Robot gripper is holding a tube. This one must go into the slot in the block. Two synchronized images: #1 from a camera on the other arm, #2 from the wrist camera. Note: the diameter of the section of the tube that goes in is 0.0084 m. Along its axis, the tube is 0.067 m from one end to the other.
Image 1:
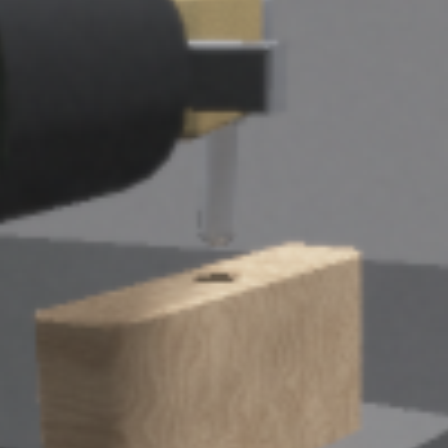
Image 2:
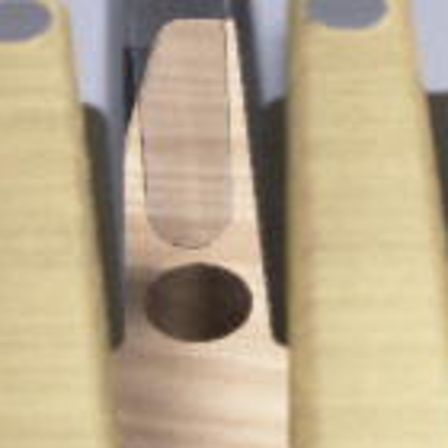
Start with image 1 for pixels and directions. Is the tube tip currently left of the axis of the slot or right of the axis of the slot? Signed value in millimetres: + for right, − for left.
0.4
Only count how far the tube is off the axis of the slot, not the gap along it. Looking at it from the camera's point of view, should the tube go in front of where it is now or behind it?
front
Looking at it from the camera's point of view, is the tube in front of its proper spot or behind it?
behind
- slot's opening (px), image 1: [216, 278]
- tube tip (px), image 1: [216, 246]
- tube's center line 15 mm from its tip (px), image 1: [217, 178]
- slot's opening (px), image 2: [198, 301]
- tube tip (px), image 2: [191, 237]
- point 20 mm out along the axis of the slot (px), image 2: [179, 131]
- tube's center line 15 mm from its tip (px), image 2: [183, 106]
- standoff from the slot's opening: 7.1 mm
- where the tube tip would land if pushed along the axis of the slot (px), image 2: [197, 295]
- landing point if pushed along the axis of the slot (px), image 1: [217, 277]
